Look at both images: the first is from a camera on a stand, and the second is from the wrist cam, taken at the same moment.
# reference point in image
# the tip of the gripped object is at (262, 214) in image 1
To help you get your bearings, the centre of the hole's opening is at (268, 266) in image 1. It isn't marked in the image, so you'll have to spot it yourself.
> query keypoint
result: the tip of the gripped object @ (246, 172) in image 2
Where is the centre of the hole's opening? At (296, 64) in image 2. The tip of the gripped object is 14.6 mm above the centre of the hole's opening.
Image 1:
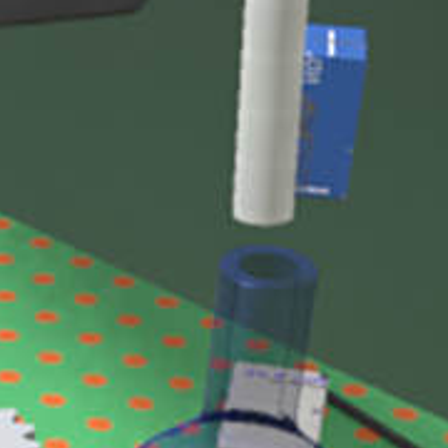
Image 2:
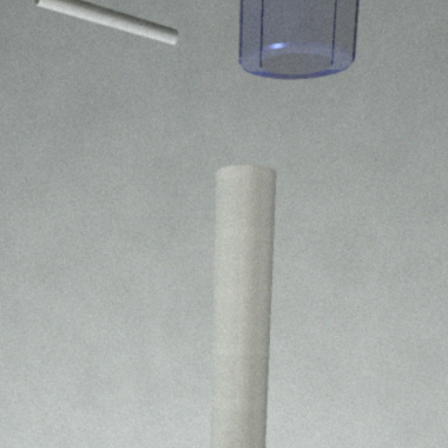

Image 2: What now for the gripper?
Tilt the gripped object's tail end 6 degrees away from the camera, pivoting on its tip. Move the gripped object 7.3 mm right and 6.1 mm toward the camera. Then push it straight in.
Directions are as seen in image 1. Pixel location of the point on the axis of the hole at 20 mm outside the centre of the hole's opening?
(282, 165)
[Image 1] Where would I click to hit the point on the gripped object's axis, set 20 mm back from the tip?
(270, 105)
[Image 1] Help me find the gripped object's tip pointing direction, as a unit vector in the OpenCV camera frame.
[0.03, 0.90, 0.44]
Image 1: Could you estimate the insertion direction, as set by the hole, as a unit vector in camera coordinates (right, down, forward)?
[-0.01, 0.85, 0.52]
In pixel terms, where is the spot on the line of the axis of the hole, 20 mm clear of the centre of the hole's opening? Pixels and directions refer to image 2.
(289, 203)
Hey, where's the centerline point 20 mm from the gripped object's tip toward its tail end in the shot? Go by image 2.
(242, 292)
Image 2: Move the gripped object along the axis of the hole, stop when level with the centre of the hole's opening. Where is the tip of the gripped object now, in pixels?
(249, 76)
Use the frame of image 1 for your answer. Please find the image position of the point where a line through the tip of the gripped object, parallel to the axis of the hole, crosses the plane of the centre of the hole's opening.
(253, 287)
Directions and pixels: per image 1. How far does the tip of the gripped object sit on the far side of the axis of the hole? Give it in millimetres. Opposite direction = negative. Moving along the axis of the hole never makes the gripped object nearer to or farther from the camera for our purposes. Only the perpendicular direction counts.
-9.2
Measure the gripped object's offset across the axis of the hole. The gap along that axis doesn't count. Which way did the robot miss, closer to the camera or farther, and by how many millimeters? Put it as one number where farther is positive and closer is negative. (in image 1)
-9.2 mm
